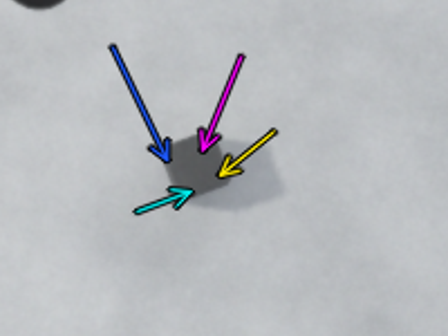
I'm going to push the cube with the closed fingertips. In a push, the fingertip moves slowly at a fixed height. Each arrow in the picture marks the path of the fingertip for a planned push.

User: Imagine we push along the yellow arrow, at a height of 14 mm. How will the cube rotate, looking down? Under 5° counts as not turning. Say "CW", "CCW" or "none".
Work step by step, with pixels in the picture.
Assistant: The push goes from [273, 131] to [220, 175].
In the picture, it goes mostly left.
The center of mass is at [195, 166].
The push's line passes below the center of mass.
Pushing left, below the center of mass, turns it clockwise.
Answer: CW
